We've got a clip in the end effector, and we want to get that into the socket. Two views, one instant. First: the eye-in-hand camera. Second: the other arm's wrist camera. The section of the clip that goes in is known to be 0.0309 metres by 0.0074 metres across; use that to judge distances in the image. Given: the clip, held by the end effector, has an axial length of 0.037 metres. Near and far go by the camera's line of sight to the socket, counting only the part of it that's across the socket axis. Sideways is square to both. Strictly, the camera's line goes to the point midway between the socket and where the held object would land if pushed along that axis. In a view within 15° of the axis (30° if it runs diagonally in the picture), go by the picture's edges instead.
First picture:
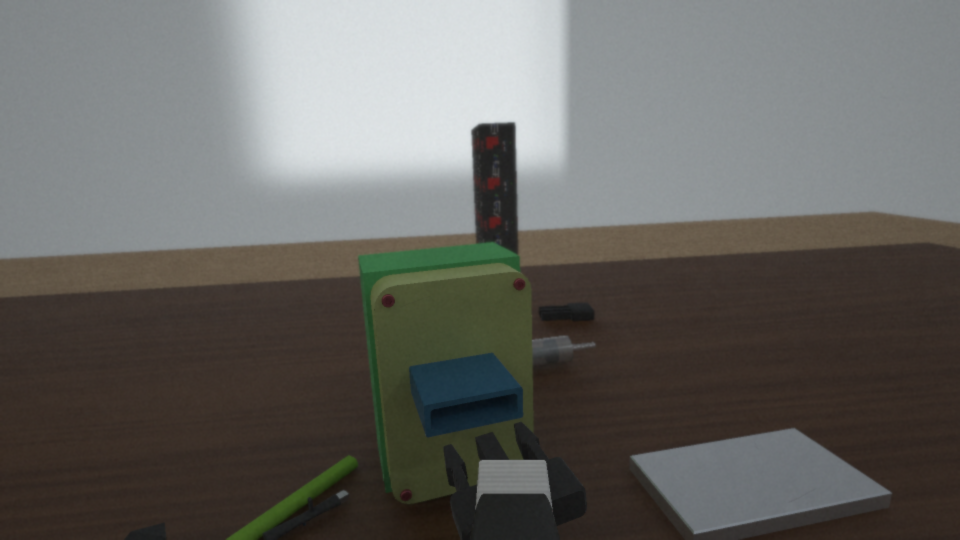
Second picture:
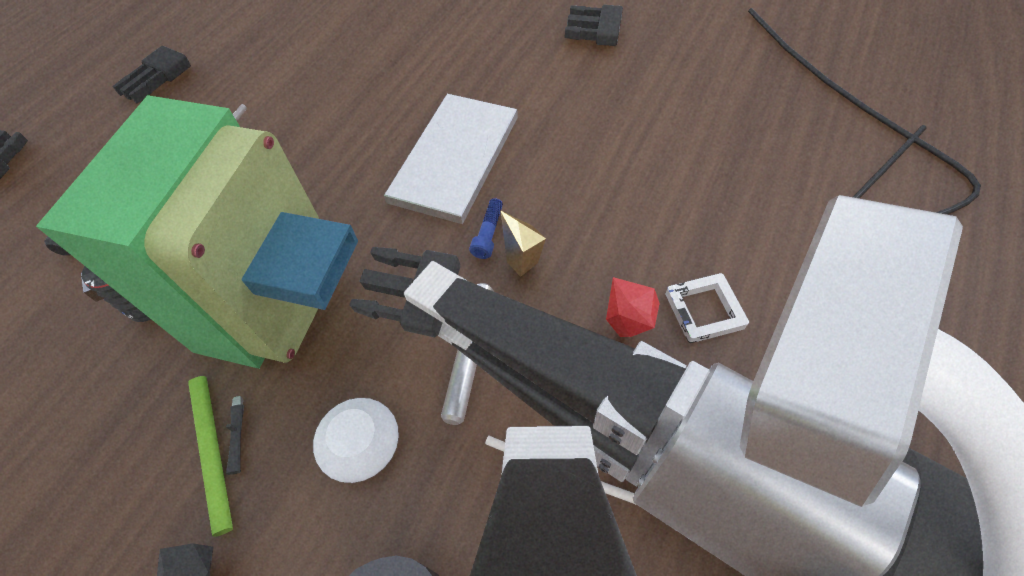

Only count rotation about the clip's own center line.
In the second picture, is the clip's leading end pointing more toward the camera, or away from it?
away

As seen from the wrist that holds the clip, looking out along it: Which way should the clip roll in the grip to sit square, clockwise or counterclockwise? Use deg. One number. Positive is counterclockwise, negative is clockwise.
-6

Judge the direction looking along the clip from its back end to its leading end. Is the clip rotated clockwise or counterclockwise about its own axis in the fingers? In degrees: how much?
6 degrees counterclockwise

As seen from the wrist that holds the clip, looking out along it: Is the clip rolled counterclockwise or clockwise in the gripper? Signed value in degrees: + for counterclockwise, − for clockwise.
6

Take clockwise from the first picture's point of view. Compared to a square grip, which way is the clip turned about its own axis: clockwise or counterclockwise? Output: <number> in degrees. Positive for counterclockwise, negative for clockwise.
6
